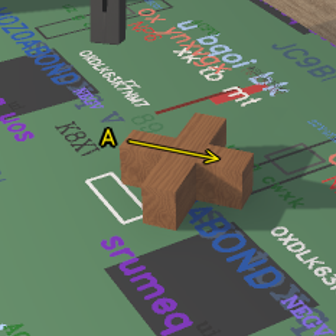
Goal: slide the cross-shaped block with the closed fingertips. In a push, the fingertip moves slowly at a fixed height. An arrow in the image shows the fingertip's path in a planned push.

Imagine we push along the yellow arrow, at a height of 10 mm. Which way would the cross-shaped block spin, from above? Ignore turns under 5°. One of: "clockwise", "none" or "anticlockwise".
clockwise
